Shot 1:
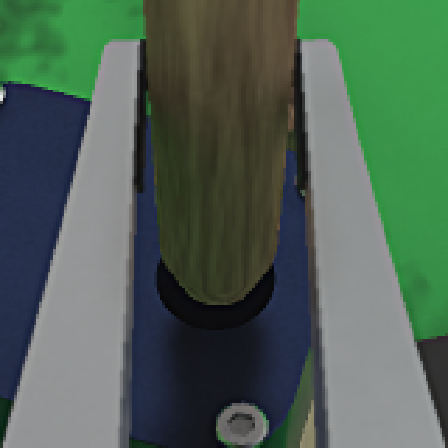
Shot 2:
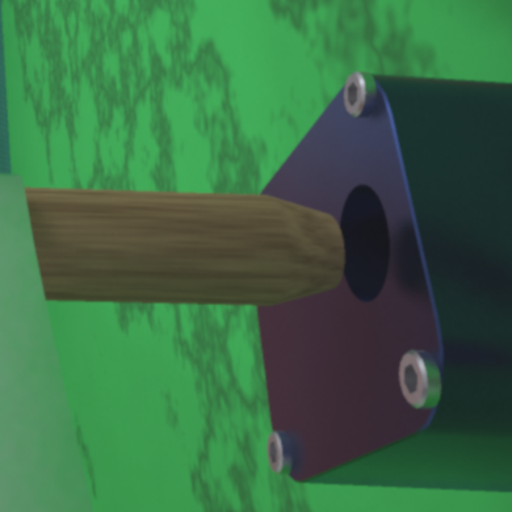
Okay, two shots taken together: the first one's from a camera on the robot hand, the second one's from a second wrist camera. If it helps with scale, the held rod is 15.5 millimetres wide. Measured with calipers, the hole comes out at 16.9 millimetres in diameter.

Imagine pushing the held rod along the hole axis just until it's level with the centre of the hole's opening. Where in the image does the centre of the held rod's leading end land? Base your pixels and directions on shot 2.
(368, 253)

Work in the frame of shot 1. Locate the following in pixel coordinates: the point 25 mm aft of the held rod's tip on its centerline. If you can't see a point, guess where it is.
(219, 179)

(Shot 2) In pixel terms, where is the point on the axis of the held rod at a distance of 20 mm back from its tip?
(192, 247)

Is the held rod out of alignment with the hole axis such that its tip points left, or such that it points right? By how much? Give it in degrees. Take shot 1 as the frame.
0°

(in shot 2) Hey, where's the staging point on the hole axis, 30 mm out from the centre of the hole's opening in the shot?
(160, 230)

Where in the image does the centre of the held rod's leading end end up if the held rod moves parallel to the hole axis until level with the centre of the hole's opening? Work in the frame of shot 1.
(217, 291)

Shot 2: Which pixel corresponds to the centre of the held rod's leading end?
(328, 251)

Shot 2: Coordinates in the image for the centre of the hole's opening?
(363, 242)

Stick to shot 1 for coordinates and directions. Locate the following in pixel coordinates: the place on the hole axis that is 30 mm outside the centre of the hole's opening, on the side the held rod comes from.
(216, 162)

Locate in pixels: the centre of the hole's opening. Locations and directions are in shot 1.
(215, 277)

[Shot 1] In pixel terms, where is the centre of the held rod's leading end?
(218, 271)

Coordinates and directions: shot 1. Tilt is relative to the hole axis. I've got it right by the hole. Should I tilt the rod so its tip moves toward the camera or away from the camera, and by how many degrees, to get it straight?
Tip toward the camera, 2°

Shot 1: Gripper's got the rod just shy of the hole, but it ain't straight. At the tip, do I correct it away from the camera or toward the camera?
Toward

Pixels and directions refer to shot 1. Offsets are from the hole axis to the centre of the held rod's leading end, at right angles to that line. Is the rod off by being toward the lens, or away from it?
Toward the lens, 2.2 mm.

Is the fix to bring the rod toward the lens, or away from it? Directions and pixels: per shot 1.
Away from the lens, 2.2 mm.
